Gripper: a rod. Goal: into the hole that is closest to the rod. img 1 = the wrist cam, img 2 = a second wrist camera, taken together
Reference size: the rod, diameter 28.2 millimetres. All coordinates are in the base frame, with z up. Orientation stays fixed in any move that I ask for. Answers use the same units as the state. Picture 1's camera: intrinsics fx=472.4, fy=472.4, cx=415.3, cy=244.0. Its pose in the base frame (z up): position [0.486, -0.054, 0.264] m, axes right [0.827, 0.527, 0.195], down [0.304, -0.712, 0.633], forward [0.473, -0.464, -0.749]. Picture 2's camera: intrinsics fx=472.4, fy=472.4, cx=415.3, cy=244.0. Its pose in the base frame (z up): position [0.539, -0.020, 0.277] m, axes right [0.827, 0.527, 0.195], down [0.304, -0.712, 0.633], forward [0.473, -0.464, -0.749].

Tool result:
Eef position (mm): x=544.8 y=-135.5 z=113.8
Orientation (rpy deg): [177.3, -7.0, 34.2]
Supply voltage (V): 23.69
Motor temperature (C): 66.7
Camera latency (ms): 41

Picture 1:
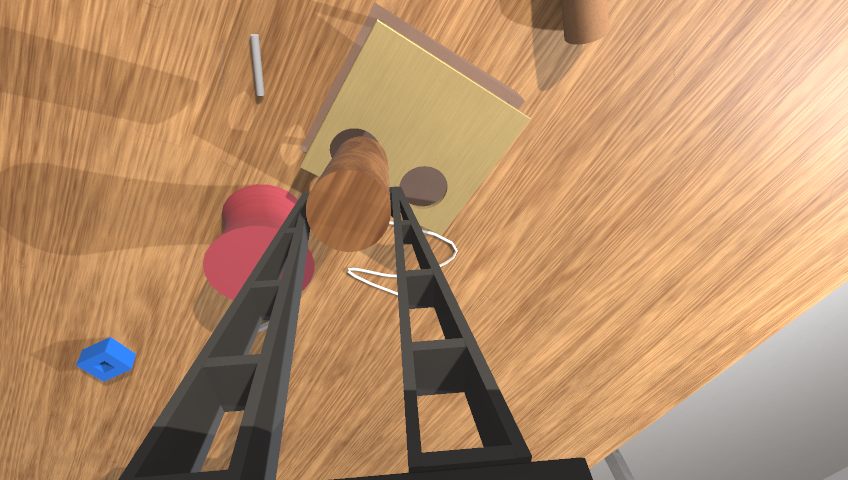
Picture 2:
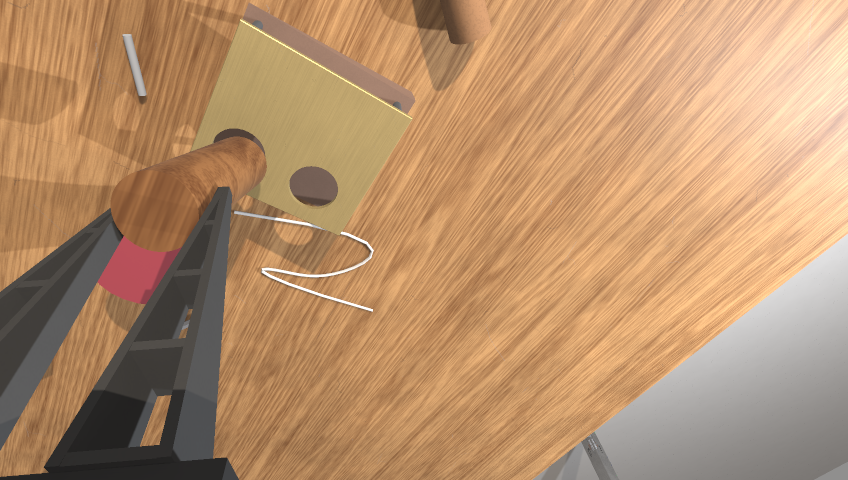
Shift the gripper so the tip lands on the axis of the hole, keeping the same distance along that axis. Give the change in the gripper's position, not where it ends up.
x=-3.0 y=-1.9 z=-0.4
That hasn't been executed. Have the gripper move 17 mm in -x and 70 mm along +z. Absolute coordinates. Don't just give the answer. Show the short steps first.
Now at x=544.8 y=-135.5 z=113.8
Move by x=-17.0 y=0.0 z=70.0
x: 544.8 - 17.0 = 527.8
y: -135.5 + 0.0 = -135.5
z: 113.8 + 70.0 = 183.8
Answer: x=527.8 y=-135.5 z=183.8
